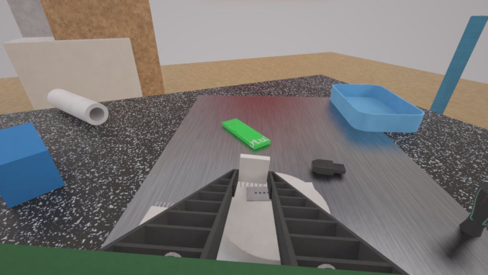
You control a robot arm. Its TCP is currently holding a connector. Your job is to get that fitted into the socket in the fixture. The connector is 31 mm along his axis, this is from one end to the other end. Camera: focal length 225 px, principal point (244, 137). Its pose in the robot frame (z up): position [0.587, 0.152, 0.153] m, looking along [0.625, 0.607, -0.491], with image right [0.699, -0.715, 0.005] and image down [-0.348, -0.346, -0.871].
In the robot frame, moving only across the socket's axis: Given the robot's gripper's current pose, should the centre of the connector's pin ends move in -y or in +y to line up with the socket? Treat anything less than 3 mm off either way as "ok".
-y

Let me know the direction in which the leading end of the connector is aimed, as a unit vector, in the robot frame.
[-0.03, 0.07, -1.00]

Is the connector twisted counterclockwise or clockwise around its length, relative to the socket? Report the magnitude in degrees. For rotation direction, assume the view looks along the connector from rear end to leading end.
Clockwise, 5°

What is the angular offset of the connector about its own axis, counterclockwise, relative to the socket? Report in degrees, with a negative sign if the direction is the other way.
-5

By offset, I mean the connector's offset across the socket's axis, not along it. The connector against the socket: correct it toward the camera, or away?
away

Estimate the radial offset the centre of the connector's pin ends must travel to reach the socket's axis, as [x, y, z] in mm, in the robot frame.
[10.7, -7.4, 0.0]

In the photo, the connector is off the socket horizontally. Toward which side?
The left side

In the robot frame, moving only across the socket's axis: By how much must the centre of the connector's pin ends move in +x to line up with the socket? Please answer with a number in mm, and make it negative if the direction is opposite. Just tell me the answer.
11

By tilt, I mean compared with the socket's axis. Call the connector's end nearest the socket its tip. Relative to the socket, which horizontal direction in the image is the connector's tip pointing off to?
Left

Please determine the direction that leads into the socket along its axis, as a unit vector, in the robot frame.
[0.00, 0.00, -1.00]

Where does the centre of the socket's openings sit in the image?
(266, 192)

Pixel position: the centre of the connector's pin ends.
(251, 187)

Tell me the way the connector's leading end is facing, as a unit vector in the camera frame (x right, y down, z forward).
[-0.07, 0.86, 0.51]

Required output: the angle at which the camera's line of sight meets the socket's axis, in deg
47°

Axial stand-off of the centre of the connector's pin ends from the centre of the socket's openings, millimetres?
8 mm

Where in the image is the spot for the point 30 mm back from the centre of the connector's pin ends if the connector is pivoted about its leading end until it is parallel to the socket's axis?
(252, 156)

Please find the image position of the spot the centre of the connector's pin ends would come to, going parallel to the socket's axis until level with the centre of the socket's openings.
(251, 194)
